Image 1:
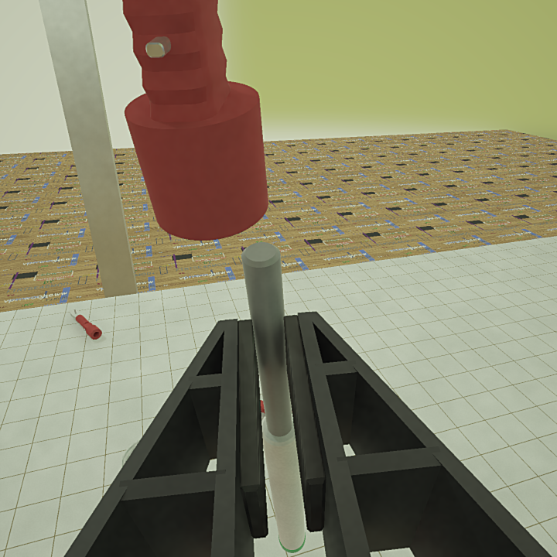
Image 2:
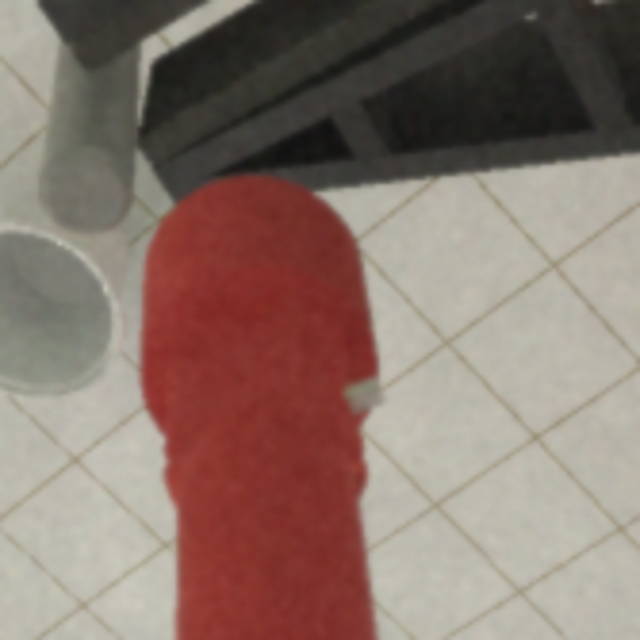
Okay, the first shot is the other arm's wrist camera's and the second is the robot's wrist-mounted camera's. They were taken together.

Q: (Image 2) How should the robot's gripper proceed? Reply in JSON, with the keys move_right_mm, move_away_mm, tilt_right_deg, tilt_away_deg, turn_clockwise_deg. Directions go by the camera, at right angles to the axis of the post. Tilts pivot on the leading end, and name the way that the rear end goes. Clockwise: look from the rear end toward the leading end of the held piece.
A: {"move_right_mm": -9.9, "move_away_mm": 1.2, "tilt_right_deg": 0, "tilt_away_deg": 0, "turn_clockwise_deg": 0}
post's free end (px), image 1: (260, 251)
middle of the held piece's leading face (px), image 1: (213, 208)
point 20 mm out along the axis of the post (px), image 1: (245, 117)
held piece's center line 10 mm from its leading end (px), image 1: (195, 119)
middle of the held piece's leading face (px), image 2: (253, 278)
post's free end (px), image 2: (85, 194)
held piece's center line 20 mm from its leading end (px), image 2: (265, 456)
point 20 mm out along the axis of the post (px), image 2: (71, 343)
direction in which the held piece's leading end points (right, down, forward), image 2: [-0.08, -0.57, 0.82]
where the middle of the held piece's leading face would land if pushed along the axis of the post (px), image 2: (247, 183)
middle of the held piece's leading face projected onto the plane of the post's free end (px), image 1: (229, 296)
